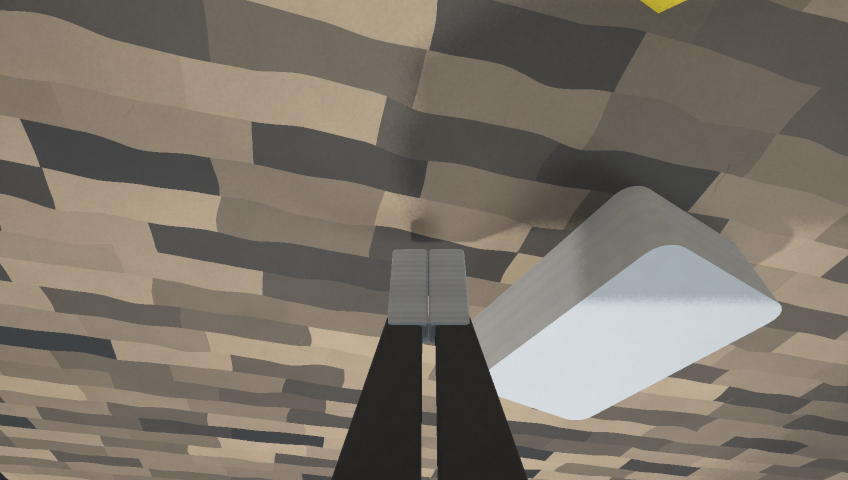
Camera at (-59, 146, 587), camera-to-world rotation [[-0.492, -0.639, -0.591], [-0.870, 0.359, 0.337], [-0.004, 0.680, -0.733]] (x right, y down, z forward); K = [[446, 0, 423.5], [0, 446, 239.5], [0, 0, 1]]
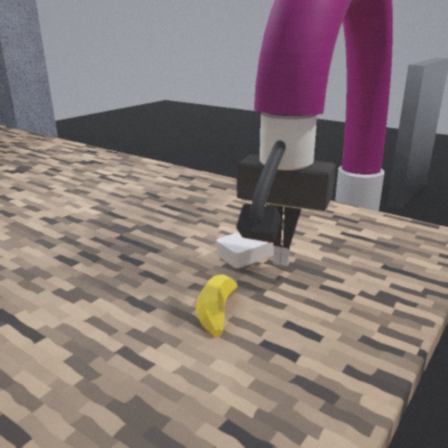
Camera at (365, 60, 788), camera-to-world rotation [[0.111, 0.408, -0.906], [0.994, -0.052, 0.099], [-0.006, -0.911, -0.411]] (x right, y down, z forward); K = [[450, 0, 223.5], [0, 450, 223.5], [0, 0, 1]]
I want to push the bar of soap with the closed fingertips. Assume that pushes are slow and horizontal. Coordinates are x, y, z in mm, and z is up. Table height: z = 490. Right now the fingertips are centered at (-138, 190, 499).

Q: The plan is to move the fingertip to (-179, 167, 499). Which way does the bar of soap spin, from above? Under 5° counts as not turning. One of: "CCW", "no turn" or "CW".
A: CCW
